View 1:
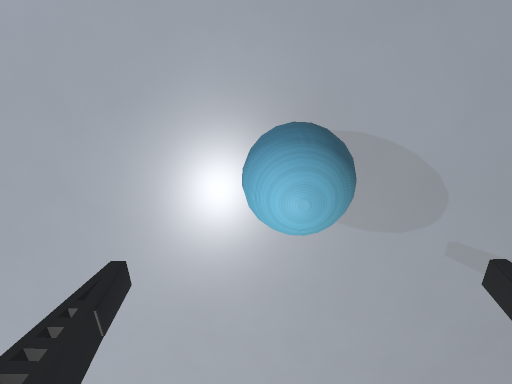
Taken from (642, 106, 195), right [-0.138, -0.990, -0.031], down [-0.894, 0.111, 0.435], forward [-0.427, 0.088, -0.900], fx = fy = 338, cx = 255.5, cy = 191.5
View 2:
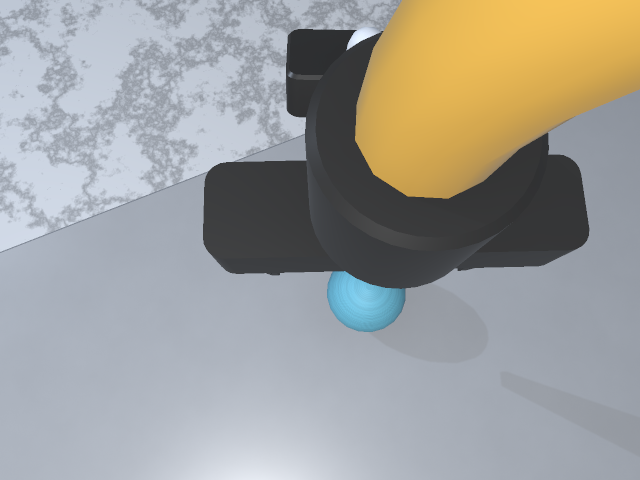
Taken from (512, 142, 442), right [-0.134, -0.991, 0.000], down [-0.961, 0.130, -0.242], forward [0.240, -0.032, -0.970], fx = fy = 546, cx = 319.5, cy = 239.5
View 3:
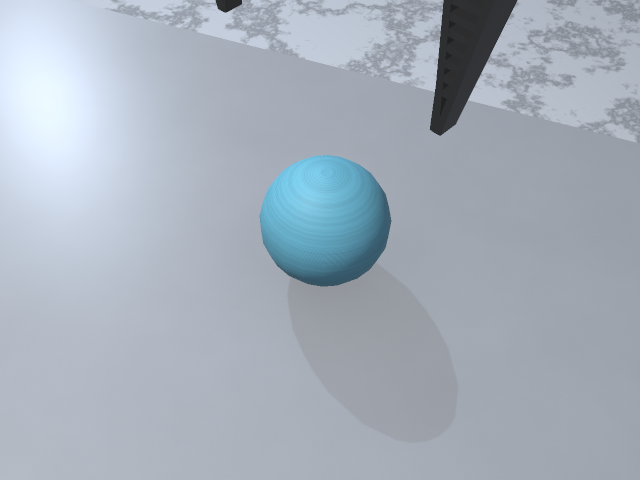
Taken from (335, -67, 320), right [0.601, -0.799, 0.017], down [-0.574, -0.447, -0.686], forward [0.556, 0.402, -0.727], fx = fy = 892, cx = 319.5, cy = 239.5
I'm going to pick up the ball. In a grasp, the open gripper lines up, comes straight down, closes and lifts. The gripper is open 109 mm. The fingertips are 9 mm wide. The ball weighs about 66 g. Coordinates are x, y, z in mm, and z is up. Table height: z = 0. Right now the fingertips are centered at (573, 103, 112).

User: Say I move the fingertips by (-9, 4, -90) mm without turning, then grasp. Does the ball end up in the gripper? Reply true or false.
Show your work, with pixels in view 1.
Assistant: Open fingertips: (185, 183) and (381, 180)
Their height above the table: 22 mm
Way in: clear.
The fingers overlap it by 37 mm from their tips.
Width at the pads: 59 mm
Once gripped, the pads press on it head-on.
Weight: about 66 g
Center of mass: (298, 179), 5 mm horizontally from the middle of where it's gripped
The pads can hold that.
Answer: true
